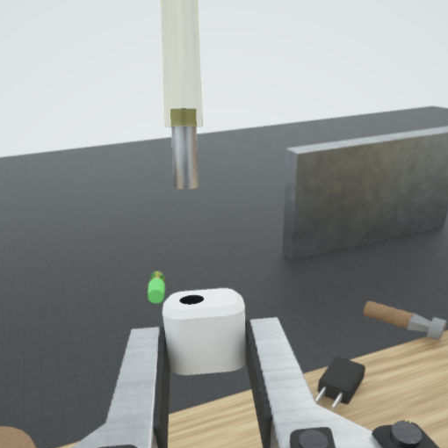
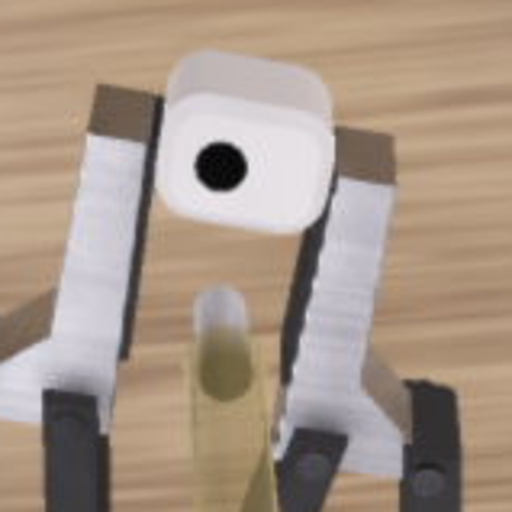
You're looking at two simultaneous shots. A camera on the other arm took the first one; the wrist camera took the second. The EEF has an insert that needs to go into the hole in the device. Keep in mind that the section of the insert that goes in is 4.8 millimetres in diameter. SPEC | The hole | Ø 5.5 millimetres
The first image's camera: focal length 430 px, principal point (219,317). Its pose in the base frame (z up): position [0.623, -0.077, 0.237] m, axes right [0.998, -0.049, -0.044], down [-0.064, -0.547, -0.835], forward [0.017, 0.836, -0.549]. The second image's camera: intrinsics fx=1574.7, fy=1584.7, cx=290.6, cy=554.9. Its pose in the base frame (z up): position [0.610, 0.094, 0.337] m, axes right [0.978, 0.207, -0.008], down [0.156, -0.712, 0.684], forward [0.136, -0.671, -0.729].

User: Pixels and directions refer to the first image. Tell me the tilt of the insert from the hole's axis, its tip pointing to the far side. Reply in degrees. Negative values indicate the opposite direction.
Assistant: -2
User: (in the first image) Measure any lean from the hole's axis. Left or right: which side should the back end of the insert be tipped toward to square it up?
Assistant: Left
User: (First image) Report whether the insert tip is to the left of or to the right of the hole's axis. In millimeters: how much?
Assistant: 1 mm right
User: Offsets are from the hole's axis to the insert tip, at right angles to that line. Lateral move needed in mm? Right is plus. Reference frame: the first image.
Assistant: -1 mm
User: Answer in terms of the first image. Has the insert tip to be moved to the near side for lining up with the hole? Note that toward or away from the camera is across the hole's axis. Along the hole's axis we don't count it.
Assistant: No
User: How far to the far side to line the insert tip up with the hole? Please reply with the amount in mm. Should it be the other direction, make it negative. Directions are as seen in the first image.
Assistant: 4
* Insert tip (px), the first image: (186,187)
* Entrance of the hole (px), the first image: (191,299)
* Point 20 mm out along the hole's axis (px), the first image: (183,212)
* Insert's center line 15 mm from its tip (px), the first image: (183,103)
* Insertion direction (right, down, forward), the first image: [0.06, 0.90, 0.43]
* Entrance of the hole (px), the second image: (221,167)
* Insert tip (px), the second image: (219,308)
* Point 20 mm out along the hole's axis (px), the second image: (216,246)
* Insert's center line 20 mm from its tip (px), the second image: (228,408)
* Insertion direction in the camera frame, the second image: [-0.01, -0.58, 0.82]
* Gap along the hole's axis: 26 mm
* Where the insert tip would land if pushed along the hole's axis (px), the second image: (224,201)
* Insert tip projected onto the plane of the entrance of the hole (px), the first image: (196,305)
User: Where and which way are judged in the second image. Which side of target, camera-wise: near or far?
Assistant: Far.
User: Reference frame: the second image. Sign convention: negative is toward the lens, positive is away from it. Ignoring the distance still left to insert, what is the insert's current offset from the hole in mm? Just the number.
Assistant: 4
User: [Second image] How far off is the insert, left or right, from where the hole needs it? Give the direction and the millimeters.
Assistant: 1 mm right
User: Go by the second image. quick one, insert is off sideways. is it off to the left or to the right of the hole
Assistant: to the right
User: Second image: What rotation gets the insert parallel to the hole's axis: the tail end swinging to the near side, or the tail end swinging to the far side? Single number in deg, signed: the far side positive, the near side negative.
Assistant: 2
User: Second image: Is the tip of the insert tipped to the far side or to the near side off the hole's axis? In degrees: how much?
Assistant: 2° to the far side
